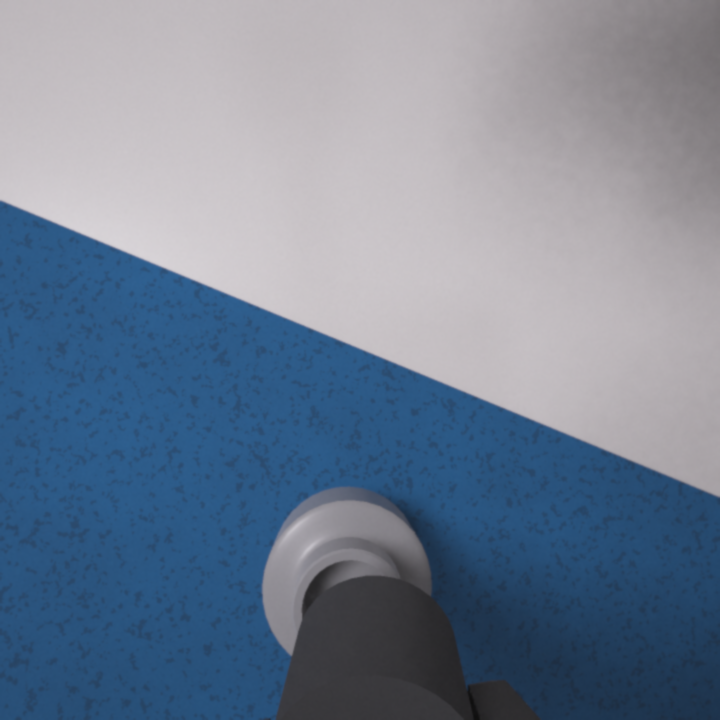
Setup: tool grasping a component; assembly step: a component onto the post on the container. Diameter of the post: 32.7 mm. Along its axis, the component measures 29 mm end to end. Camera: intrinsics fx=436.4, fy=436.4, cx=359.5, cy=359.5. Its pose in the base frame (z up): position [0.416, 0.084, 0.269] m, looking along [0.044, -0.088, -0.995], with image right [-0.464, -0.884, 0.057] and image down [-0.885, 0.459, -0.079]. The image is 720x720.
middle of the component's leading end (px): [375, 649]
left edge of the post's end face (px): [293, 617]
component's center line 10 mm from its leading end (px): [375, 684]
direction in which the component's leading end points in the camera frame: [0.05, -0.11, 0.99]
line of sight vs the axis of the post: 25 degrees
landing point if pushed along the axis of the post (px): [369, 612]
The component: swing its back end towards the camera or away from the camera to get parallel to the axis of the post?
towards
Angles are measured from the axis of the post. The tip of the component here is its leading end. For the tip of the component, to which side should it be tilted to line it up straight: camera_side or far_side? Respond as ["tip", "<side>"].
["tip", "far_side"]
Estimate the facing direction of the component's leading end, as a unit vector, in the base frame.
[0.12, -0.18, -0.98]
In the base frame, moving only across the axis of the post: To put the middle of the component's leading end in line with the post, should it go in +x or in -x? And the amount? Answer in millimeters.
3.6 mm +x
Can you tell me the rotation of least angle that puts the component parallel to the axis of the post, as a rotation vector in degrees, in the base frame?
[10, 7, 0]
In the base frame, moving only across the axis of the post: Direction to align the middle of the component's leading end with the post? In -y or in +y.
+y
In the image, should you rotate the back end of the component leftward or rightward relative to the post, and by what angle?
Rightward, 7°
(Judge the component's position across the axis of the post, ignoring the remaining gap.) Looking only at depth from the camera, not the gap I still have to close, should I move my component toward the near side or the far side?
Toward the near side.
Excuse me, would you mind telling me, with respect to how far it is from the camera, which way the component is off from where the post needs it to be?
Too far from the camera
